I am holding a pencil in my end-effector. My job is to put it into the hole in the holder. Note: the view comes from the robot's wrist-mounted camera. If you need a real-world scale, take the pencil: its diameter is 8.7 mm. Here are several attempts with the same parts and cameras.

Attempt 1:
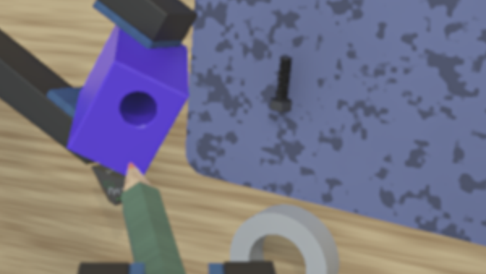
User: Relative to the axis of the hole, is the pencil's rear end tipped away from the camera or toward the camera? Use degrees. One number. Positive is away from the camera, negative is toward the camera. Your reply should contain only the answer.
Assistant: -5.4
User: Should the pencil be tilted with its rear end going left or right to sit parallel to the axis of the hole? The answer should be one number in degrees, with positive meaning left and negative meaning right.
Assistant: 7.4
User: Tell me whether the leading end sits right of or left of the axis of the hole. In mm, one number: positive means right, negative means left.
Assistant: -0.6
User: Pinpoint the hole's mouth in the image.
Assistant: [138, 109]
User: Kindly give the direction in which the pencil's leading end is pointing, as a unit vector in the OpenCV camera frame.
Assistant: [-0.15, -0.31, 0.94]

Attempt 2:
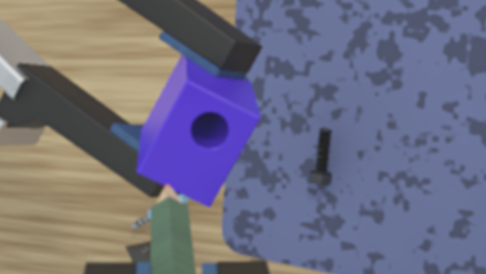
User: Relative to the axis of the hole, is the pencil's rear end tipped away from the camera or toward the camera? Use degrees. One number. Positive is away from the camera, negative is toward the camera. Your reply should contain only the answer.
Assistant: -2.3
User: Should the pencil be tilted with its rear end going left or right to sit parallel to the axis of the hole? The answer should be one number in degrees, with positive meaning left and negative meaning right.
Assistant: 1.5
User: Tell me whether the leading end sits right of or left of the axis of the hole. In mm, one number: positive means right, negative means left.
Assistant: -10.2
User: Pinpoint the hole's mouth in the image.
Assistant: [209, 130]
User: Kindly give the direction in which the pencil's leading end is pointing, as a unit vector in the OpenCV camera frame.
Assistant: [-0.04, -0.23, 0.97]

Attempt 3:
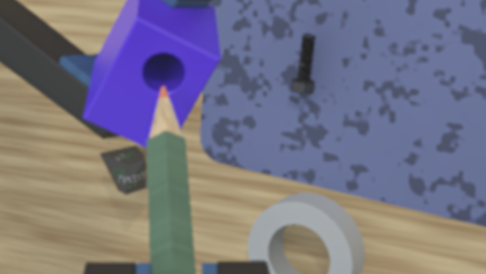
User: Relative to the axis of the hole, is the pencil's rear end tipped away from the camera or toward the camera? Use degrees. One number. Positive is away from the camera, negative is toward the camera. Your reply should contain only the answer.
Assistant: 13.1
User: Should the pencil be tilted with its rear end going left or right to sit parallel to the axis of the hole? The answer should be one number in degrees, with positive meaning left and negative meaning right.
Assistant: 2.5
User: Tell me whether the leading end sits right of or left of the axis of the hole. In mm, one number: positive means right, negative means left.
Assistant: 0.0
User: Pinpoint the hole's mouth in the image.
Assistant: [163, 73]
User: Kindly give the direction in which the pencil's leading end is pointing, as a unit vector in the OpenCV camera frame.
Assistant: [-0.05, -0.59, 0.80]

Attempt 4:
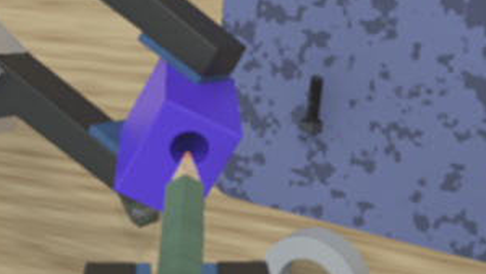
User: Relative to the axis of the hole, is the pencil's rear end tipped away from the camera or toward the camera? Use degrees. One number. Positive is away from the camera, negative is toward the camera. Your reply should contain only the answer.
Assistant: -2.6
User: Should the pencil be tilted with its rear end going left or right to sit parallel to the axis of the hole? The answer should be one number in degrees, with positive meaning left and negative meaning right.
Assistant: -2.1
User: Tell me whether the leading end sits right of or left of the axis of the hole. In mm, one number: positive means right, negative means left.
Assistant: -0.4
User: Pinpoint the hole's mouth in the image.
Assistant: [189, 149]
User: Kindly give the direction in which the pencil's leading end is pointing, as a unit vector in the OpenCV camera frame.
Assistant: [0.02, -0.35, 0.94]

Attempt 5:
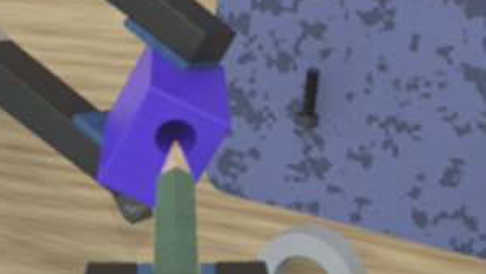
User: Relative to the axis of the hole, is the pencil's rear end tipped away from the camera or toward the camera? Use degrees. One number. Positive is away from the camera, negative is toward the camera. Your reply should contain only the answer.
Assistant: 0.0
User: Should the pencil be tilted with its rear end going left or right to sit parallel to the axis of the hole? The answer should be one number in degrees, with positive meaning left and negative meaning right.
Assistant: 0.0
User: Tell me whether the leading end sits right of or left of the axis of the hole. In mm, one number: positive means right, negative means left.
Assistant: 0.0
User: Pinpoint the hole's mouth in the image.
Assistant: [175, 139]
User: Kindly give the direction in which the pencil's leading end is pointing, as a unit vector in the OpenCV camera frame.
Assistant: [-0.01, -0.39, 0.92]

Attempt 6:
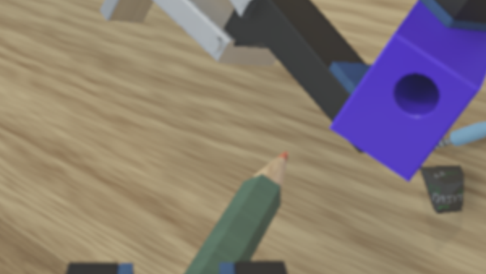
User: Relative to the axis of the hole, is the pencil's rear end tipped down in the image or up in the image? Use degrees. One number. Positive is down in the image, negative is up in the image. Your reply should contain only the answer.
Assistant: -1.2
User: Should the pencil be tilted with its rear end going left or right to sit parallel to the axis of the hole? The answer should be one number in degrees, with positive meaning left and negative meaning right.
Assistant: 4.2
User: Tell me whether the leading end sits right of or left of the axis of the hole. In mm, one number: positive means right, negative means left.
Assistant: -25.9
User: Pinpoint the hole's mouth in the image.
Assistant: [416, 95]
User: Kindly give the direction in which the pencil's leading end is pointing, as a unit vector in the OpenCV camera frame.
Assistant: [0.32, -0.36, 0.88]

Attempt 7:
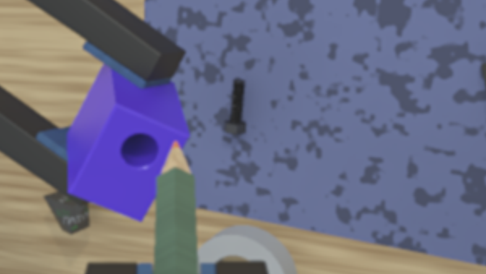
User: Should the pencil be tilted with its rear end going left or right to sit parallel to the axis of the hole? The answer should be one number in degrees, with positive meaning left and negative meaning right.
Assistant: -5.9
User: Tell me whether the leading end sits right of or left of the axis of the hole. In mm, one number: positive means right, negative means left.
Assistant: 8.4
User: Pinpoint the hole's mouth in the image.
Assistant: [139, 151]
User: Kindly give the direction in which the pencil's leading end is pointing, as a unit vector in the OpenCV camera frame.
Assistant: [-0.01, -0.39, 0.92]

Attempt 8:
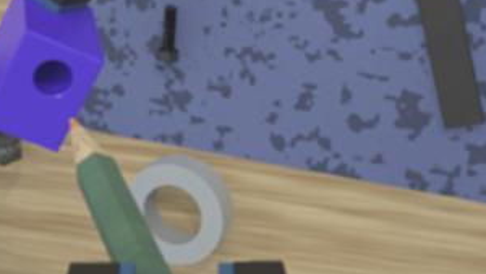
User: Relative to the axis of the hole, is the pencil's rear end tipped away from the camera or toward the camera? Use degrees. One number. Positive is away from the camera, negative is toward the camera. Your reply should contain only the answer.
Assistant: 4.2
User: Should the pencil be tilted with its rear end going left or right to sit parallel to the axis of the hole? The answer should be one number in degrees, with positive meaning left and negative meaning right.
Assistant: 8.9
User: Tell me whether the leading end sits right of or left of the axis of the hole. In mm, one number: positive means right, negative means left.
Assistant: 2.9
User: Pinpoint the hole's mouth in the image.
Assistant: [53, 78]
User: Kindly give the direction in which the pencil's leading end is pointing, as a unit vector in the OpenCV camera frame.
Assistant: [-0.32, -0.48, 0.82]
